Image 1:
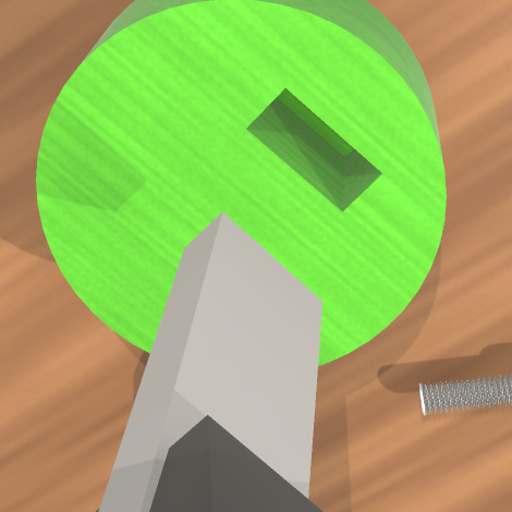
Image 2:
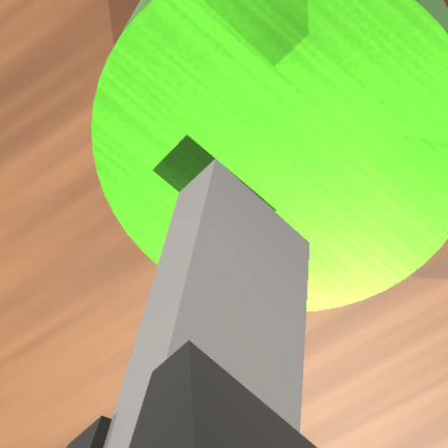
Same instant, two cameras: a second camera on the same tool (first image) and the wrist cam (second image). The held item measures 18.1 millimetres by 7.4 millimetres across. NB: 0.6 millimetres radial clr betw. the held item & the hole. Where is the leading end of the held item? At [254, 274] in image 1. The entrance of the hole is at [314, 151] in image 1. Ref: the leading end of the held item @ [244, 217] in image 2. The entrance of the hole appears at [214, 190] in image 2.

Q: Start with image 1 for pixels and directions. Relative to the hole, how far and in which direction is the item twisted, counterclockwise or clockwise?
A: It's twisted 2° clockwise.
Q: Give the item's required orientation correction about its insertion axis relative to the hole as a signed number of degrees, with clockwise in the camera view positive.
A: -2°
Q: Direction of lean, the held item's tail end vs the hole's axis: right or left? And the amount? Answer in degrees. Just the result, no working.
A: 0°
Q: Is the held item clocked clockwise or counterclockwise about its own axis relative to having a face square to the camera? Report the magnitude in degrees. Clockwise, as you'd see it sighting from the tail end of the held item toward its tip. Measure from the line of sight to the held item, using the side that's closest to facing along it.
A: 34° clockwise
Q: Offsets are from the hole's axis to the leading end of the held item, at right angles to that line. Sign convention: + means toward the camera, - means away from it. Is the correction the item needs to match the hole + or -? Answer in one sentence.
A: The correction is +.
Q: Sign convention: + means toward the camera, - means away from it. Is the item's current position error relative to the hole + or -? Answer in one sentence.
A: The error is -.
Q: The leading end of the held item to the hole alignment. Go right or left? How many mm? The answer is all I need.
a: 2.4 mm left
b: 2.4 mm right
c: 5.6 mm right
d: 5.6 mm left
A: c
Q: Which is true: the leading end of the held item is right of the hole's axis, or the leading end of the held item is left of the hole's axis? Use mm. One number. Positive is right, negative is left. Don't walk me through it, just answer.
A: -5.6
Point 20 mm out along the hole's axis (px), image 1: [308, 206]
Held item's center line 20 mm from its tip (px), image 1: [238, 355]
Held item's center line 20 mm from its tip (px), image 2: [231, 295]
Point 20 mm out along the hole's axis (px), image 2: [200, 252]
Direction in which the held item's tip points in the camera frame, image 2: [0.07, -0.38, 0.92]
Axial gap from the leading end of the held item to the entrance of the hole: 24.2 mm
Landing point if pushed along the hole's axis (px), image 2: [257, 145]
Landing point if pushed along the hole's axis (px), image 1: [268, 200]
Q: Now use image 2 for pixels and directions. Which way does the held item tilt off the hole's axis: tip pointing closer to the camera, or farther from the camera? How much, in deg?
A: 0°
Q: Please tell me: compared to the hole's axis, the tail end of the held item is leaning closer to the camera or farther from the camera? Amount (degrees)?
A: 0°
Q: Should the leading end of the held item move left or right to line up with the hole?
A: Left
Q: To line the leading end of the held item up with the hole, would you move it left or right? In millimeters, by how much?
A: 5.2 mm left
